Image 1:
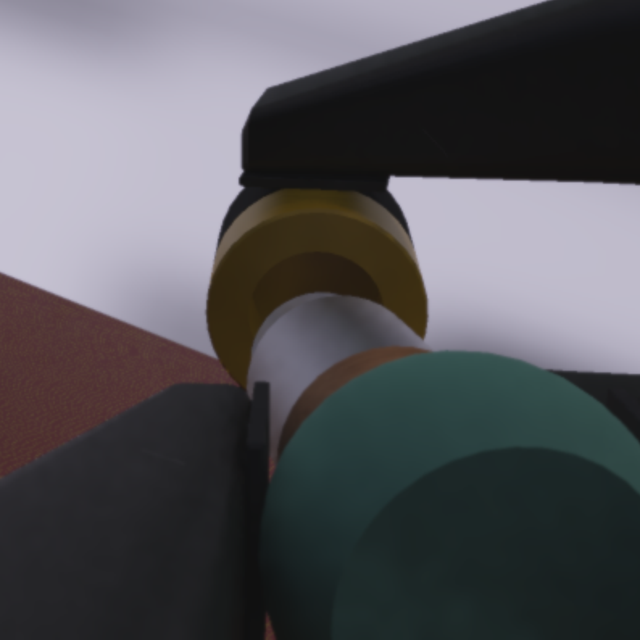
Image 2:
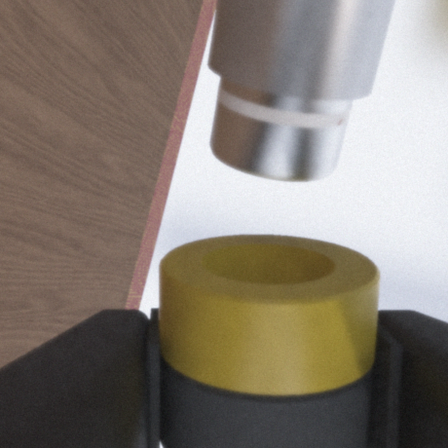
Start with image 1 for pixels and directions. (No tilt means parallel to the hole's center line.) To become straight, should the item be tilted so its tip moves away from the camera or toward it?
It should be tilted so its tip moves toward the camera.

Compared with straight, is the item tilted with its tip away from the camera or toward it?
It's tilted with its tip away from the camera.

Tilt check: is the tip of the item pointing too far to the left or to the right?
left

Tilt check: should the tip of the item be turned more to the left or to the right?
right

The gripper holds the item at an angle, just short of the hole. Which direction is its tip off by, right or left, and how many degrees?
Left, 11 degrees
